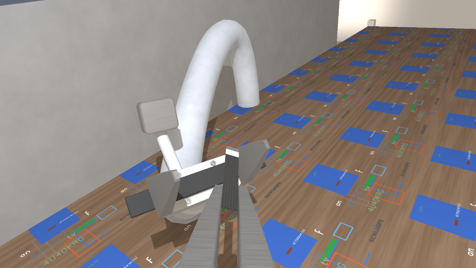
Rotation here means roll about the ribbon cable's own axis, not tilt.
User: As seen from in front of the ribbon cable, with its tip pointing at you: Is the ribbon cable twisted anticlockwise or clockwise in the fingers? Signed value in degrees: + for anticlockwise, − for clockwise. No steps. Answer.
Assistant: +15
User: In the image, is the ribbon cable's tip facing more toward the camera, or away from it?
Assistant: away
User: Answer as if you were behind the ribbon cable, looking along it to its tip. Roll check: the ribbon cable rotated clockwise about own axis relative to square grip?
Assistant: yes
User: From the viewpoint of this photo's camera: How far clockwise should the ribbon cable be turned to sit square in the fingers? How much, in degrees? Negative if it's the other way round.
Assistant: -15
